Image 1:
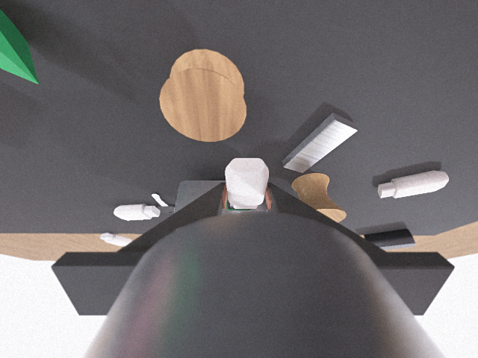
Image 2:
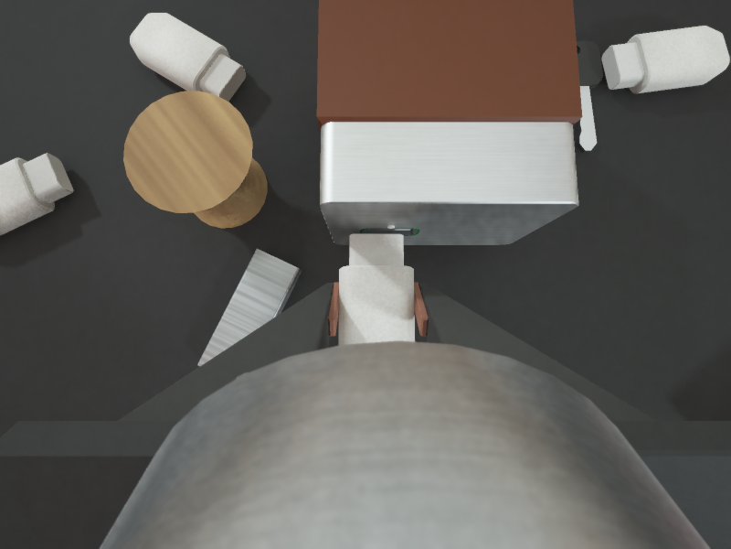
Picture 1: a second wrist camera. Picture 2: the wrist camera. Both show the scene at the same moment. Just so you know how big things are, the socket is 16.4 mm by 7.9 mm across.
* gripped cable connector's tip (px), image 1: [245, 203]
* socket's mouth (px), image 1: [239, 203]
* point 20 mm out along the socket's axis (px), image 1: [239, 189]
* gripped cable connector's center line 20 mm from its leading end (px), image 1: [246, 188]
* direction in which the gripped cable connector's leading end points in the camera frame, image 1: [0.00, 0.55, 0.84]
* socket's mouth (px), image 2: [389, 232]
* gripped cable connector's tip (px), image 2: [376, 236]
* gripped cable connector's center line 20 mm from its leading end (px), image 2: [376, 303]
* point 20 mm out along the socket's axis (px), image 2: [390, 298]
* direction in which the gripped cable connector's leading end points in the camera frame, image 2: [0.00, -0.99, 0.13]
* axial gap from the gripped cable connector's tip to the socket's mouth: 1 mm
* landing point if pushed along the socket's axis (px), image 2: [376, 231]
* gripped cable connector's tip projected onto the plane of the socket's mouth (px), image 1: [245, 204]
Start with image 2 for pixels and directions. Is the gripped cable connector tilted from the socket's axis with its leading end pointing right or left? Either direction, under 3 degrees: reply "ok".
ok
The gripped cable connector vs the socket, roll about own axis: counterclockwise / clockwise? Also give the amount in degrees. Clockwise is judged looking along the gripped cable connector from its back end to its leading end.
0 degrees
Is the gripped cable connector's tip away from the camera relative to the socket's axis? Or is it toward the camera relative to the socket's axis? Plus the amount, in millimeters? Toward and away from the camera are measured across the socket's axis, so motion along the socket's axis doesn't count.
1 mm toward
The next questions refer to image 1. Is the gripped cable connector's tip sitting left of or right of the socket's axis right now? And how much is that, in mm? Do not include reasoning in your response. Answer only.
4 mm right
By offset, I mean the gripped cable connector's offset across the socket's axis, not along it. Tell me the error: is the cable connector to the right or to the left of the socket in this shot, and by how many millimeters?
To the right, 4 millimeters
